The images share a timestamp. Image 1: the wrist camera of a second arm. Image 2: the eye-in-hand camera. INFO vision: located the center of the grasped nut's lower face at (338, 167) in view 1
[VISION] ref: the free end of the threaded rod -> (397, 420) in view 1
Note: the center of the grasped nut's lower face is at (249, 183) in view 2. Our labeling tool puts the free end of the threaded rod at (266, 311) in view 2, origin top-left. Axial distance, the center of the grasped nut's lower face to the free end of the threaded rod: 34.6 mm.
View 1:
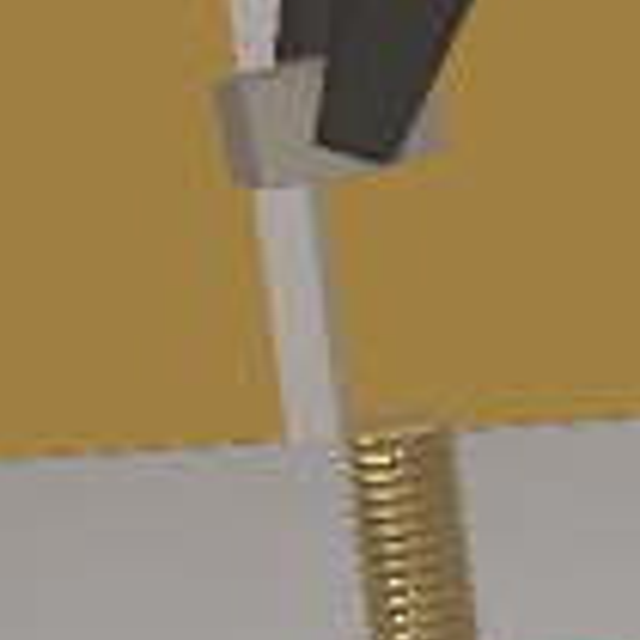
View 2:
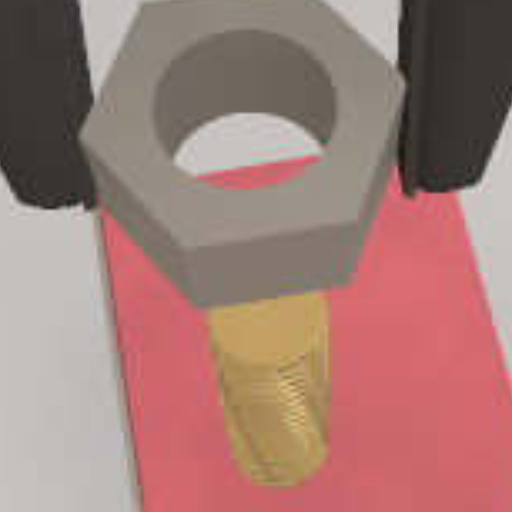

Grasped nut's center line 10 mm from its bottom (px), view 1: (324, 91)
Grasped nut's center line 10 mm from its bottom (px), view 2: (246, 129)
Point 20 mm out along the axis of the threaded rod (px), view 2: (258, 229)
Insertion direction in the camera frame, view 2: [0.04, 0.39, 0.92]
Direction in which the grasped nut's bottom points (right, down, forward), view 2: [0.01, 0.33, 0.94]
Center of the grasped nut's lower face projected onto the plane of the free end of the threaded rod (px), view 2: (265, 337)
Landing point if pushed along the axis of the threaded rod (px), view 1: (370, 423)
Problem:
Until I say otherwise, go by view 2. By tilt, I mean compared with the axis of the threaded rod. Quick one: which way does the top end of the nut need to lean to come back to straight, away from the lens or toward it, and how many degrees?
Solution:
Away from the lens, 4°
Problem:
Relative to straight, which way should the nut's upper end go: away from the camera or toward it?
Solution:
Its upper end should go away from the camera.
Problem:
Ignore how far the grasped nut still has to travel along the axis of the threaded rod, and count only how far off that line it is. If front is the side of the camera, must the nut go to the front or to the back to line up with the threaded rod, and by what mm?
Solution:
To the back, 3.6 mm.
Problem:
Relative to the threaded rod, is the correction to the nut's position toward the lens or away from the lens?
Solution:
Away from the lens
